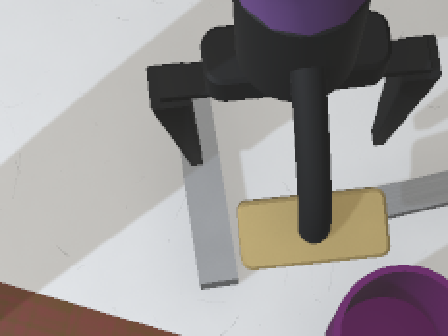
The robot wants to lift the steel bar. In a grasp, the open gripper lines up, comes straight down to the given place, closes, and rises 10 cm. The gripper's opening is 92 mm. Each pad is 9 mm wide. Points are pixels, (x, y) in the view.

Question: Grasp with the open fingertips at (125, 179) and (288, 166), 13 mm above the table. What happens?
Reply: It's held firmly, and lifts cleanly.
